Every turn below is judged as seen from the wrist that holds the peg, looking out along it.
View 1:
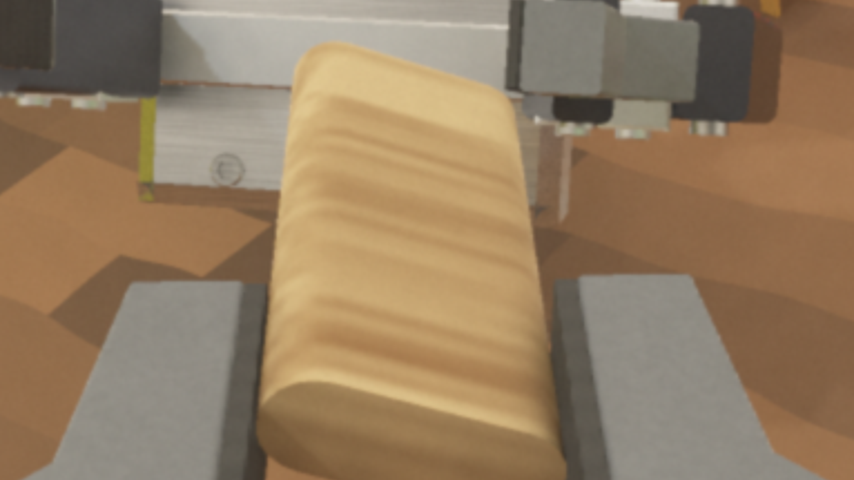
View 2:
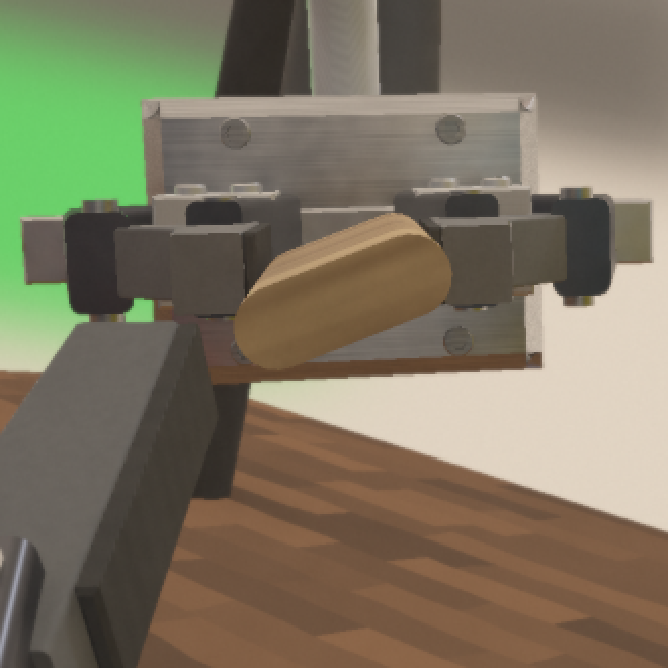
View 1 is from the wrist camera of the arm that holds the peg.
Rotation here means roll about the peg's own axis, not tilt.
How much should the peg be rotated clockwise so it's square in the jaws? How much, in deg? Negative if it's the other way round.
-20
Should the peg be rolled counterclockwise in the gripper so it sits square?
yes
